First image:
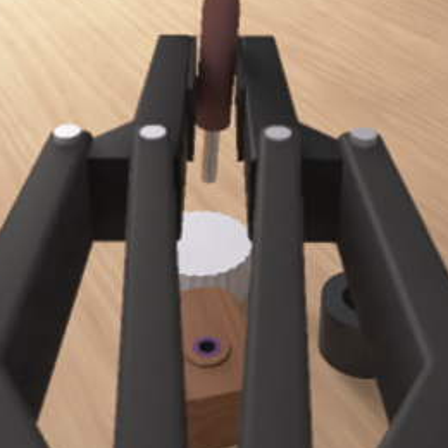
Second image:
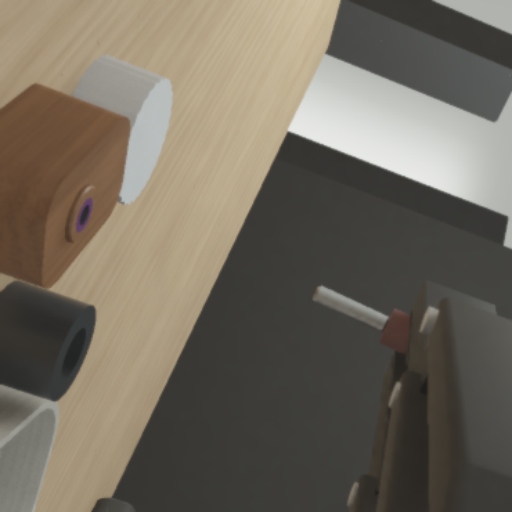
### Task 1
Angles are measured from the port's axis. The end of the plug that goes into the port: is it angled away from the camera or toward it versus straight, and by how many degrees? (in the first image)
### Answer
Away from the camera, 5°

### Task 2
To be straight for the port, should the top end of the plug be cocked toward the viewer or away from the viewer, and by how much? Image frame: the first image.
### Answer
Away from the viewer, 5°

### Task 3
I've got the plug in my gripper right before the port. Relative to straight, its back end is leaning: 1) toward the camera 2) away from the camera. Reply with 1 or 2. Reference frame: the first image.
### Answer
1

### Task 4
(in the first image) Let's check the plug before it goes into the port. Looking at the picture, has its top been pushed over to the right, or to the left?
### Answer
Right

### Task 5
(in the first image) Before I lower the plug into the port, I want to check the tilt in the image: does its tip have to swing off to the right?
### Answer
Yes

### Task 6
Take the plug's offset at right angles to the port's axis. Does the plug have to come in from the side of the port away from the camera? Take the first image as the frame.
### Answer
Yes

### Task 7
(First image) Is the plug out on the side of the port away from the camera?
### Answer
Yes
